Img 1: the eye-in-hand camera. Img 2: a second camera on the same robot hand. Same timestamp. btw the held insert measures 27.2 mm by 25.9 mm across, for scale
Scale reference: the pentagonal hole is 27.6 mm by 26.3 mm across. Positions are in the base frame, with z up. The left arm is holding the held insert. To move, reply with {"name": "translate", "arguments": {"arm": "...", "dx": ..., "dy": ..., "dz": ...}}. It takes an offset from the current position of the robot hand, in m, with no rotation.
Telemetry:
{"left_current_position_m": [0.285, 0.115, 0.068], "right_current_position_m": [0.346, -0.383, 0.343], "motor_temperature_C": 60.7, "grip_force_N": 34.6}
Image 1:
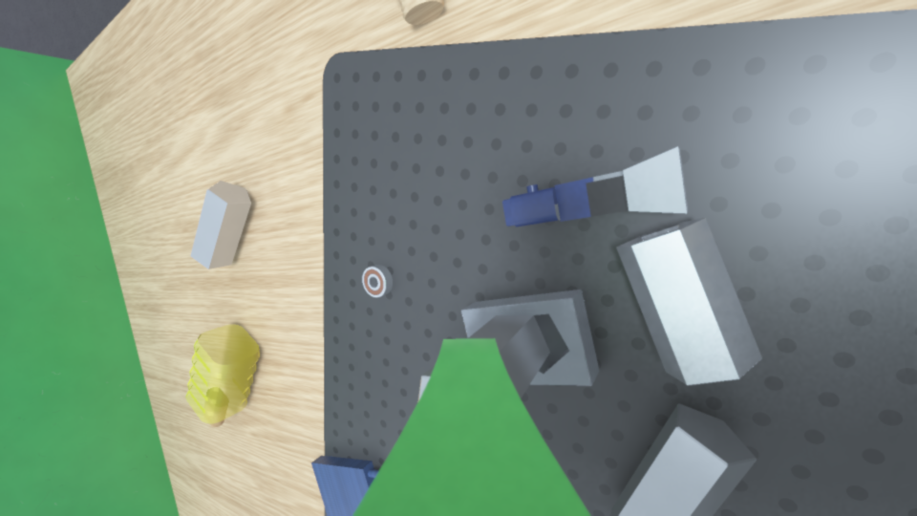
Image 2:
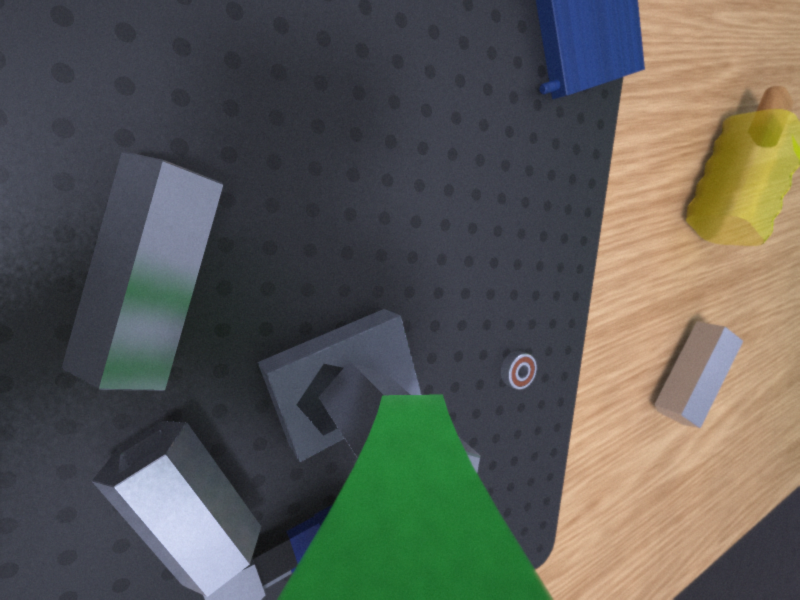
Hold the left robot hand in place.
{"name": "translate", "arguments": {"arm": "left", "dx": 0.000, "dy": 0.000, "dz": 0.000}}
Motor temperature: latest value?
60.7 C
